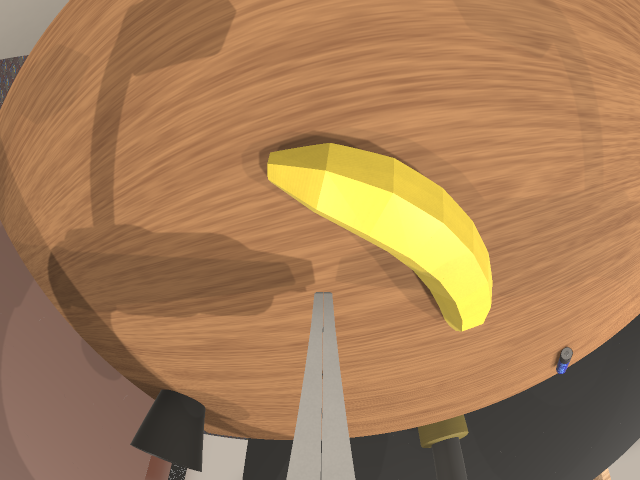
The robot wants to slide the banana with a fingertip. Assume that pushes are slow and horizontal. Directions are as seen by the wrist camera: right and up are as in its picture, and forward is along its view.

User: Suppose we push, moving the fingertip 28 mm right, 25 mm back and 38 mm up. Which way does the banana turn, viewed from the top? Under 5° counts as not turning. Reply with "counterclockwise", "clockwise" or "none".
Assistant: clockwise

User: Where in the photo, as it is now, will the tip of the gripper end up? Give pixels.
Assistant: [402, 206]

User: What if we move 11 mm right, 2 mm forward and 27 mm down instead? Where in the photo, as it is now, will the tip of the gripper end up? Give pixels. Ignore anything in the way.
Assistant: [345, 351]

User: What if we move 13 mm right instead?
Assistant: [351, 298]
